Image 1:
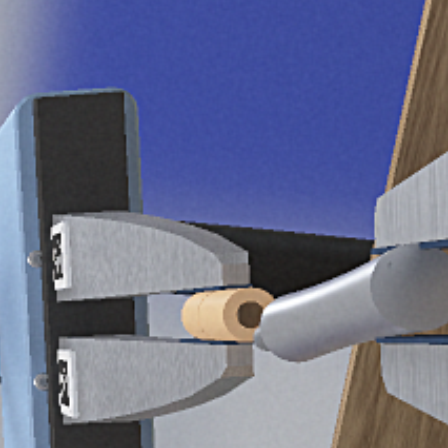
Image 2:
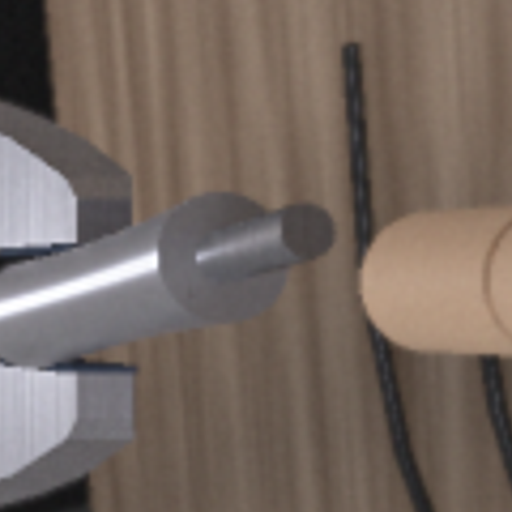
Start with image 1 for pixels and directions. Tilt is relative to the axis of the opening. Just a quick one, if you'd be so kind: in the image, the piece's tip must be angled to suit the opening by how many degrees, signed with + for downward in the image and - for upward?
-7.1°

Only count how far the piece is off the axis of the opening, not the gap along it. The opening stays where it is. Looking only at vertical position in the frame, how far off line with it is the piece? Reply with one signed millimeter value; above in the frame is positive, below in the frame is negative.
-3.5 mm

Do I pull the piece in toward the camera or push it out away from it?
Push it out away from the camera, 1.6 mm.

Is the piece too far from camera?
No

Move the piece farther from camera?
Yes
